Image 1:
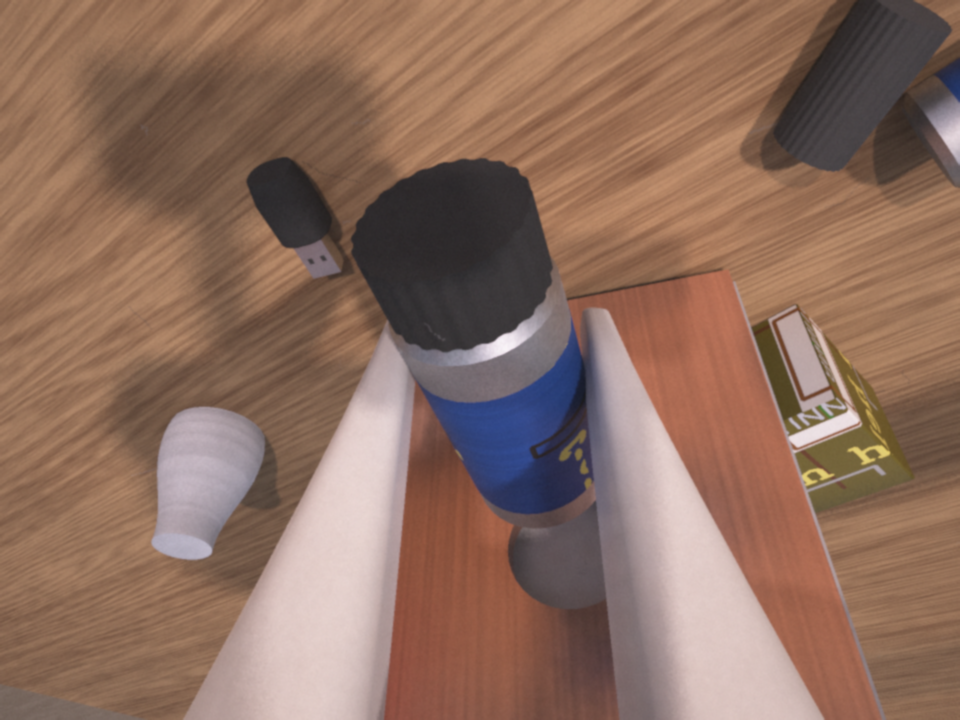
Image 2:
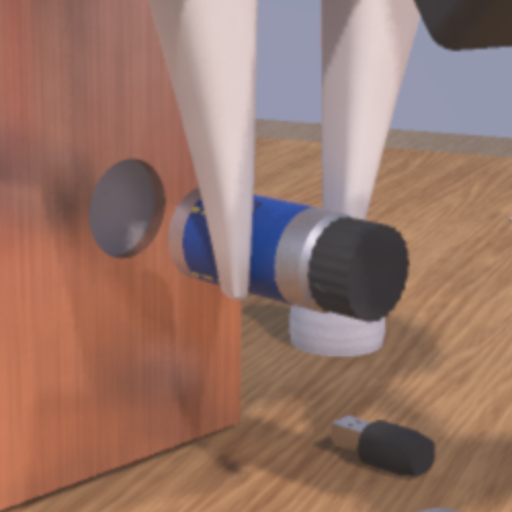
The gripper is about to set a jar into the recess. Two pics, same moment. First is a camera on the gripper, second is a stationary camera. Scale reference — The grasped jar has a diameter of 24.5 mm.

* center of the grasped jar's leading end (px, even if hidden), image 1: (544, 472)
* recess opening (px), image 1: (570, 544)
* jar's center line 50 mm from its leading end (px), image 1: (465, 279)
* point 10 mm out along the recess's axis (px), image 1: (561, 522)
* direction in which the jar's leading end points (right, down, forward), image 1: [0.28, 0.63, 0.72]
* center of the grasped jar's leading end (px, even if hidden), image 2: (197, 230)
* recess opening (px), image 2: (128, 208)
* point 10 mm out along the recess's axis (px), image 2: (152, 214)
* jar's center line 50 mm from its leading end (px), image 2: (343, 265)
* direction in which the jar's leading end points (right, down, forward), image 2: [-0.73, -0.15, 0.67]
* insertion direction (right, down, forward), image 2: [-0.73, -0.16, 0.67]
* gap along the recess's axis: 27.3 mm
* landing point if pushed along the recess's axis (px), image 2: (128, 214)
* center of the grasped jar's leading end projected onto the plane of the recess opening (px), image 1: (570, 538)
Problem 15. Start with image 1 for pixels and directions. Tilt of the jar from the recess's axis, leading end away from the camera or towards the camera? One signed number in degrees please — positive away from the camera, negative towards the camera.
0
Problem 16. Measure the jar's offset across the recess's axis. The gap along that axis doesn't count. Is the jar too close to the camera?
No.
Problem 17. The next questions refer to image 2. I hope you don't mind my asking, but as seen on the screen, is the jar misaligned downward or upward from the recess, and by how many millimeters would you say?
Downward, 1.4 mm
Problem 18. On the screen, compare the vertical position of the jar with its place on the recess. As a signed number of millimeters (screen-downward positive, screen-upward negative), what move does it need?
-1.4 mm
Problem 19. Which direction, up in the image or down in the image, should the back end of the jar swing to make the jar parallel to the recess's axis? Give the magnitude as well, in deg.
0°
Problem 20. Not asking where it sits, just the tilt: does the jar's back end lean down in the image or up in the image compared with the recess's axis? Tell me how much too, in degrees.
0°
